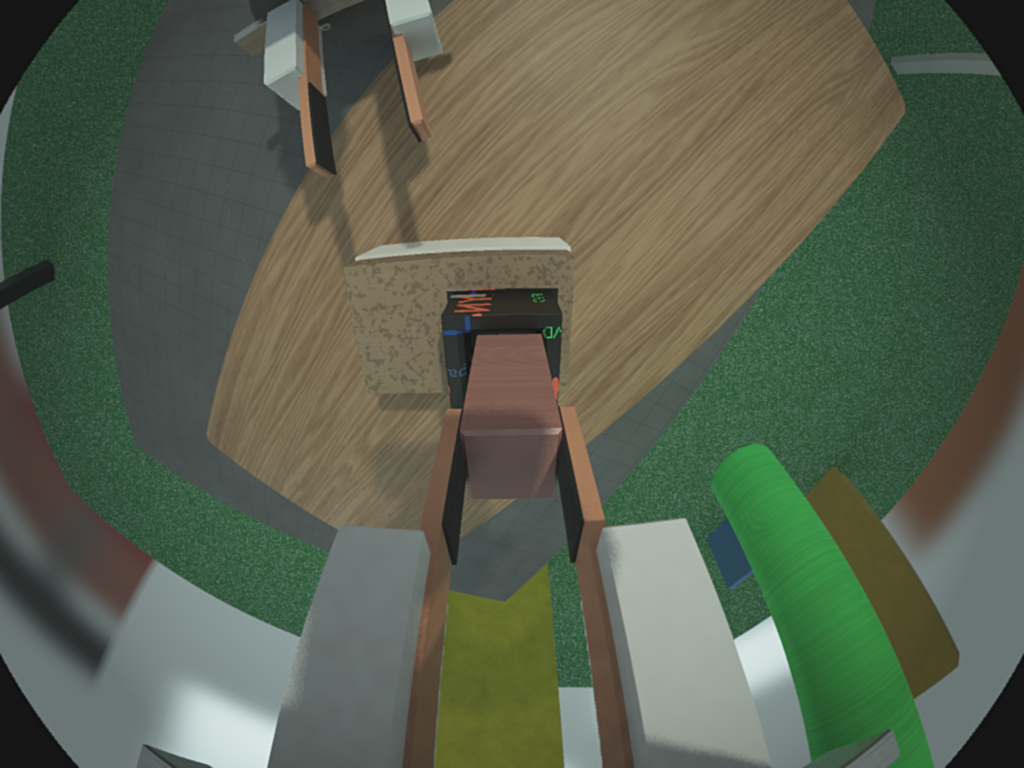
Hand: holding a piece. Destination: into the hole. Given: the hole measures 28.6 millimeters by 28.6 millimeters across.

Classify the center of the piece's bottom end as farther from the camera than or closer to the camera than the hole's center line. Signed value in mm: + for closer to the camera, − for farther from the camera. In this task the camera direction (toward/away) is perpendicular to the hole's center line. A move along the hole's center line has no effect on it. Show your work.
Tip at [509, 361], hole at [503, 368]
Gap along the axis ≈ 4.8 mm
Pushed straight in, it lands at [509, 356]
Its miss has a component of 12.7 px closer to the camera
Scale that way ≈ 2.4 px/mm
Offset = 12.7 / 2.4 = 5.3 mm
Answer: 5.3
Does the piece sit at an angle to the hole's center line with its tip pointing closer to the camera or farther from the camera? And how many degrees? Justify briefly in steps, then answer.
Tip at [509, 361]
50 mm back along its center line: [511, 454]
If it were straight, that would be at [511, 454]
The difference has a component of 0.0 px closer to the camera
At about 3.12 px/mm, that's 0.0 / 3.12 = 0.0 mm
Its back end leans asin(0.0 / 50) = 0° that way
Answer: 0°
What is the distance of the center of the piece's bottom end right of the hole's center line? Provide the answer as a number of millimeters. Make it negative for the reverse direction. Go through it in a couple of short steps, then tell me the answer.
Tip at [509, 361], hole at [503, 368]
Gap along the axis ≈ 4.8 mm
Pushed straight in, it lands at [509, 356]
Its miss has a component of 6.6 px right
Scale that way ≈ 2.68 px/mm
Offset = 6.6 / 2.68 = 2.5 mm
Answer: 2.5
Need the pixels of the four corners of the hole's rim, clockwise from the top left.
[462, 334], [541, 333], [539, 400], [468, 401]
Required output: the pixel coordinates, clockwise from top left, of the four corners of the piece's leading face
[480, 336], [538, 335], [537, 385], [483, 386]
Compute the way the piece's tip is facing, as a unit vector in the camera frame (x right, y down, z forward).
[-0.01, -0.50, 0.87]
